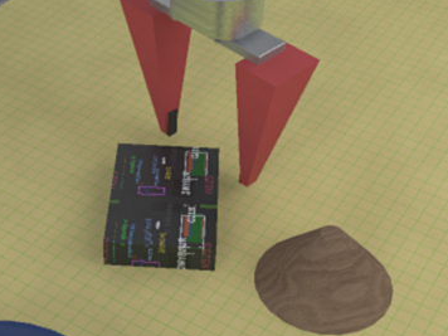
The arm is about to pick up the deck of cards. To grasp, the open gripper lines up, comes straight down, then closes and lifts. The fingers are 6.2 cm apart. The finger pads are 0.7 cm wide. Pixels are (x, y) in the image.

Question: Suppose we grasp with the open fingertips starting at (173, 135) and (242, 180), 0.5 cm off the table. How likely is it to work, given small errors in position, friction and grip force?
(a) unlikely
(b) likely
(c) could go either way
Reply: a
